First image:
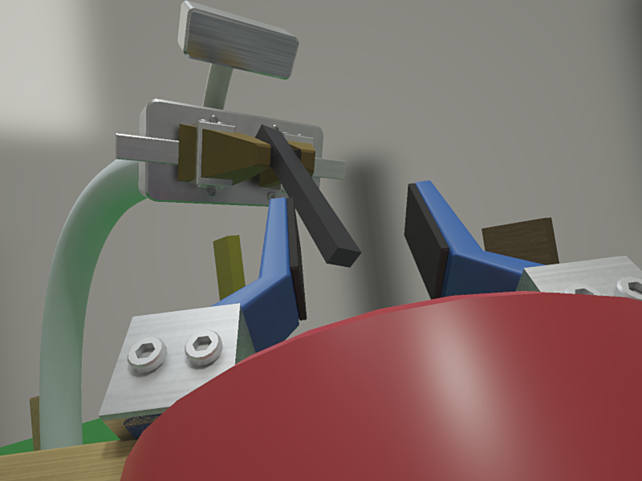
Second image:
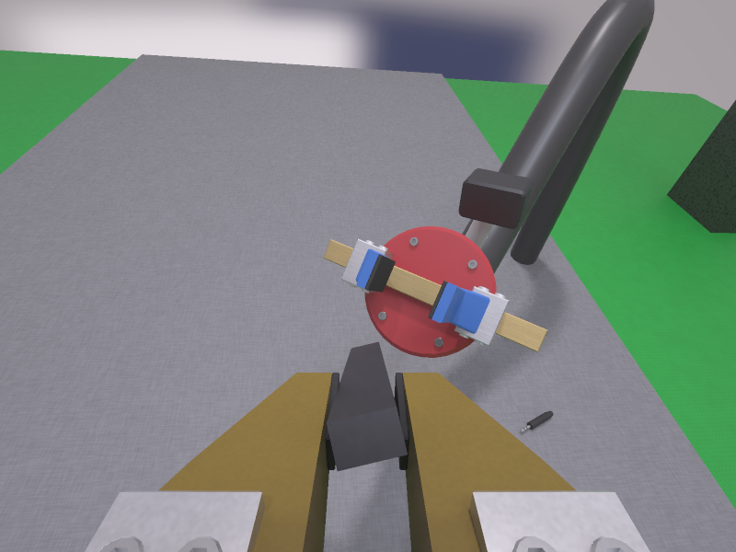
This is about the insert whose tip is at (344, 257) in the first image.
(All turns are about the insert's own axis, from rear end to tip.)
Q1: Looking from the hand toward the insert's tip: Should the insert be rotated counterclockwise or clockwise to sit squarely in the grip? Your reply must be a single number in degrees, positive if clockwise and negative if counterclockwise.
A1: 13
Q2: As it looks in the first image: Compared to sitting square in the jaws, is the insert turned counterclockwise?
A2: no
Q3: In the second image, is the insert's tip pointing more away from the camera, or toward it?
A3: away
